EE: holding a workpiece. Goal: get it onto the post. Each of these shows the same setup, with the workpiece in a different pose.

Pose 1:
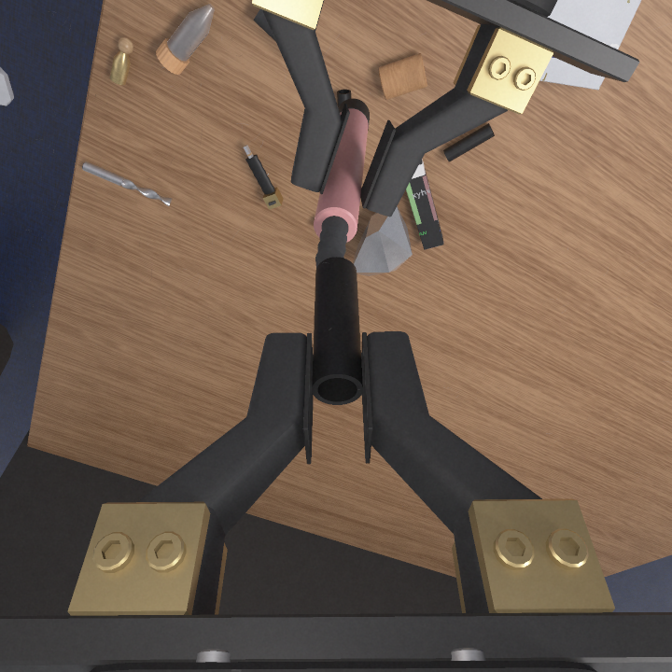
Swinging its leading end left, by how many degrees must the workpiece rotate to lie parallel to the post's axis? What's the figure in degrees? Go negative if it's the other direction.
-5.6
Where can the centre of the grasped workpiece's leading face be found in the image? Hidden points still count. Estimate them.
[336, 272]
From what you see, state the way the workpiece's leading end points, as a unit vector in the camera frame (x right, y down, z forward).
[0.00, -0.74, 0.67]
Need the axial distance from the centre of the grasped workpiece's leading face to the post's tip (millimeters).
1.2 mm

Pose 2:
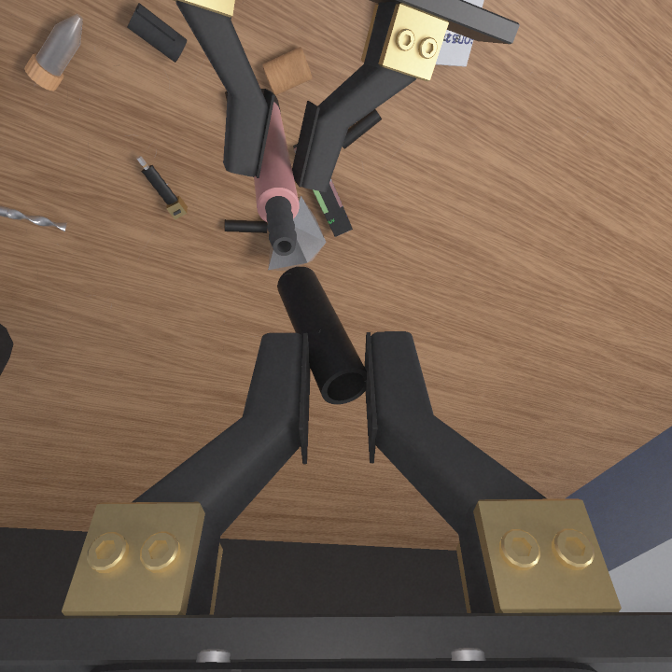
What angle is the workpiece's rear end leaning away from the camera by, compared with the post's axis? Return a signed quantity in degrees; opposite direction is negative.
-3.1
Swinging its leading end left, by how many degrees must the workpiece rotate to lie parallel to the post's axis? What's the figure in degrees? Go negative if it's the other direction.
-9.7
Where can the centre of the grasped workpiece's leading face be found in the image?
[297, 283]
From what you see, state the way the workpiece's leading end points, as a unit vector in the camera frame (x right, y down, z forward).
[-0.32, -0.65, 0.69]
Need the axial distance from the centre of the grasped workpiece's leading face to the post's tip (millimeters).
13.5 mm

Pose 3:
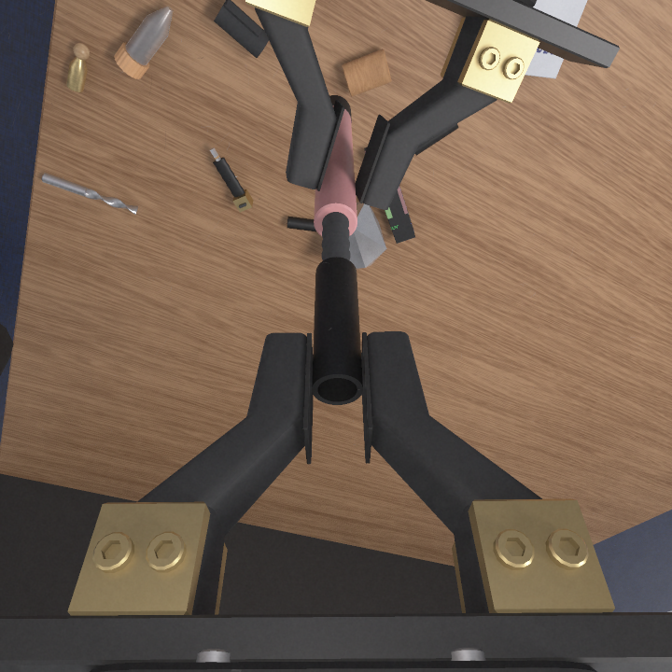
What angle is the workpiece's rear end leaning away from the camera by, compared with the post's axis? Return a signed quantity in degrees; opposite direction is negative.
0.0
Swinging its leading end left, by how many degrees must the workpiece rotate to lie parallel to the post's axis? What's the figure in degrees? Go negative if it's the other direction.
0.0
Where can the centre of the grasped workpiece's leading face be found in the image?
[336, 272]
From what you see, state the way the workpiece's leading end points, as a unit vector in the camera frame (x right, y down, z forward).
[0.00, -0.74, 0.67]
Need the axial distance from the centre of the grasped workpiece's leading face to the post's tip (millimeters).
2.7 mm

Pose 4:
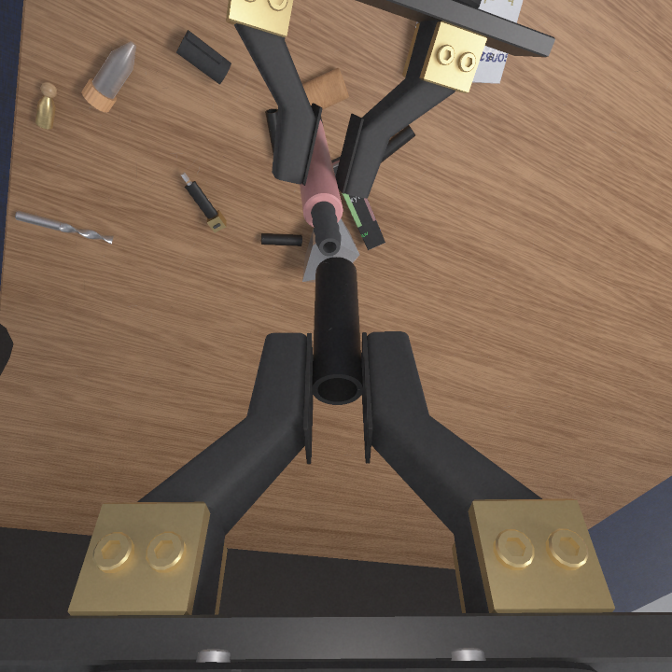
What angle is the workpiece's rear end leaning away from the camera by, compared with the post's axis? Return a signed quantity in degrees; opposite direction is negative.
1.7
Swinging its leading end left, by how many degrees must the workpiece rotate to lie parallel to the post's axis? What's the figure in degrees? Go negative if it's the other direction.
6.4
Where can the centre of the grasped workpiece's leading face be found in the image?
[336, 272]
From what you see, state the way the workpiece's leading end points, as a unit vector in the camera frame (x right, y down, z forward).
[0.00, -0.74, 0.67]
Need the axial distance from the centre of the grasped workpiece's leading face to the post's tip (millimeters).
19.0 mm

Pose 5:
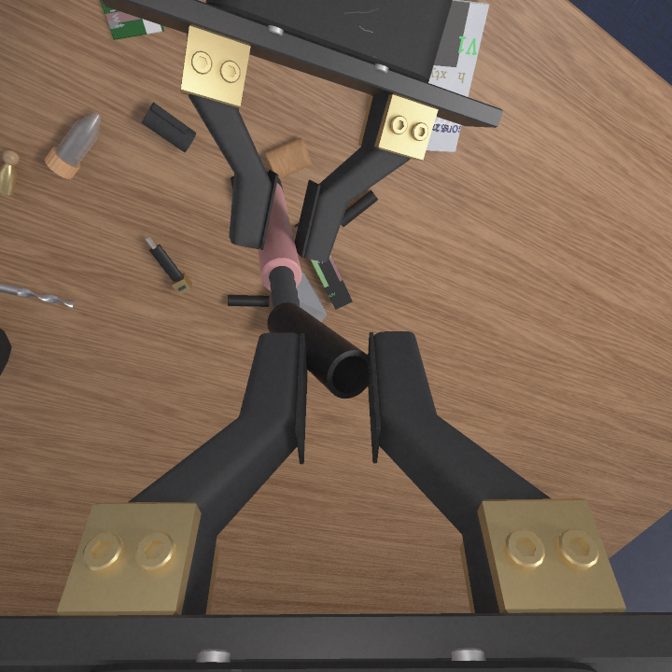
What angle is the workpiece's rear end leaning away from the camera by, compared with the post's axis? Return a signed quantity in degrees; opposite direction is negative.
-15.3
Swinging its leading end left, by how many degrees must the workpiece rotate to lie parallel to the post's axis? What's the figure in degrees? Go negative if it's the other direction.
-17.3
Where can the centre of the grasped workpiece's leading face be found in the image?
[285, 321]
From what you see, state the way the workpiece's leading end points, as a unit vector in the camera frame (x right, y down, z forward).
[-0.43, -0.33, 0.84]
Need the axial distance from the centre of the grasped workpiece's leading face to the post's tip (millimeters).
6.0 mm

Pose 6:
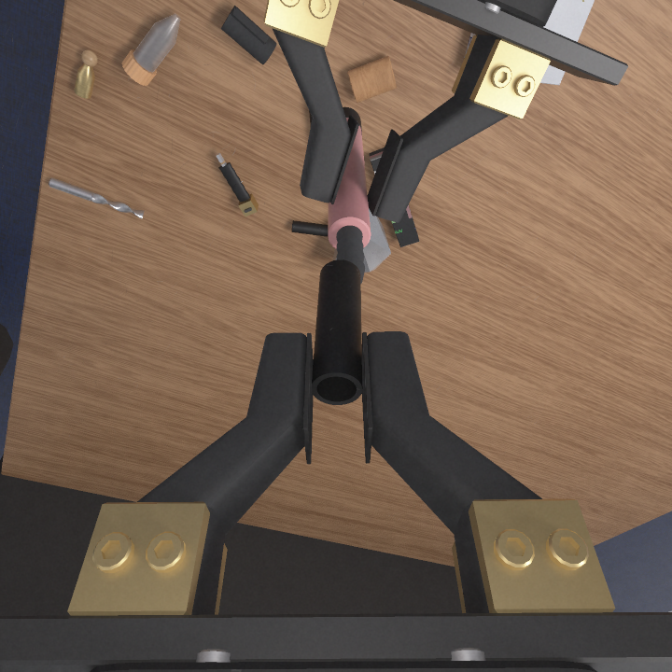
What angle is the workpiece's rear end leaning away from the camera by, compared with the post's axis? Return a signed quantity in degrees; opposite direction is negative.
-2.0
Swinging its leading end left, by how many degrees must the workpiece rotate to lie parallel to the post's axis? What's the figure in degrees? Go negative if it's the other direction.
1.8
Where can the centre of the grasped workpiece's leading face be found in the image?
[340, 275]
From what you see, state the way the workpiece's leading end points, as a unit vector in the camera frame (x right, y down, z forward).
[0.03, -0.72, 0.69]
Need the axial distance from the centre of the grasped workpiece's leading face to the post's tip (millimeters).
2.6 mm

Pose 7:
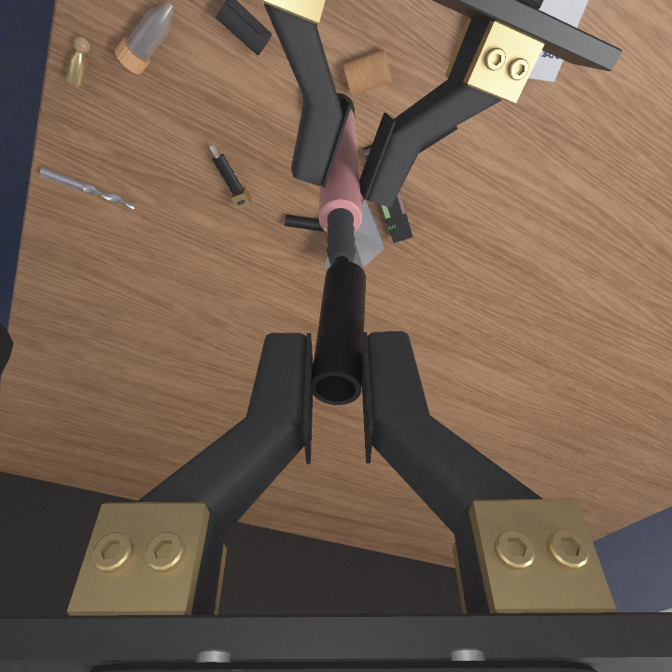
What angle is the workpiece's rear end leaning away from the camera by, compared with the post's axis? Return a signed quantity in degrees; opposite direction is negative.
-3.1
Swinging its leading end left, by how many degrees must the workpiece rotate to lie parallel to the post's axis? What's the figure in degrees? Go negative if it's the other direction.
4.2
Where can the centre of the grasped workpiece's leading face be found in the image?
[345, 277]
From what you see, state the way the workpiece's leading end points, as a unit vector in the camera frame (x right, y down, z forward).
[0.07, -0.71, 0.70]
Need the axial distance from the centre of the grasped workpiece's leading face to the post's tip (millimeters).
5.2 mm

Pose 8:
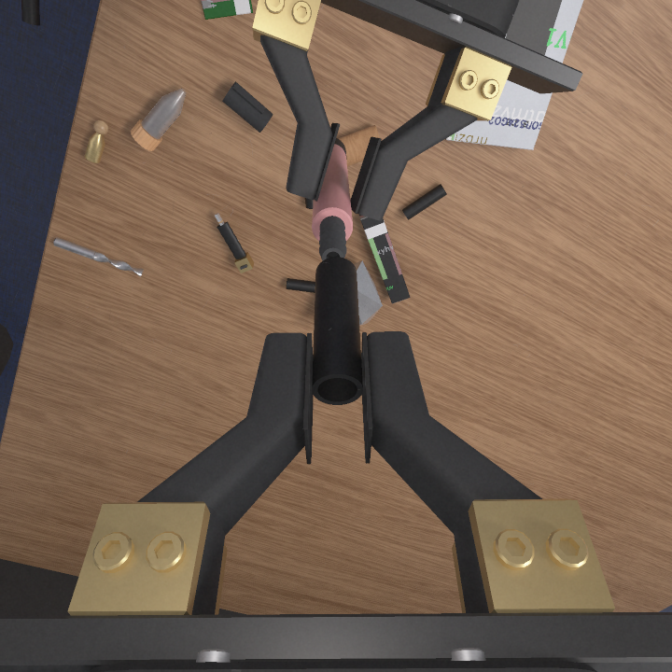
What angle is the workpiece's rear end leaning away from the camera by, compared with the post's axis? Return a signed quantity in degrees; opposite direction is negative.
10.0
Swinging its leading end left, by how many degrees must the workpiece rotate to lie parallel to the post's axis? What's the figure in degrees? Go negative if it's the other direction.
0.6
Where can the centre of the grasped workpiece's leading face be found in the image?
[336, 272]
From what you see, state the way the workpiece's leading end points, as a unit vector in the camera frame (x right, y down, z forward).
[0.00, -0.74, 0.67]
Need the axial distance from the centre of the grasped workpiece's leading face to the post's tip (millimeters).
10.6 mm
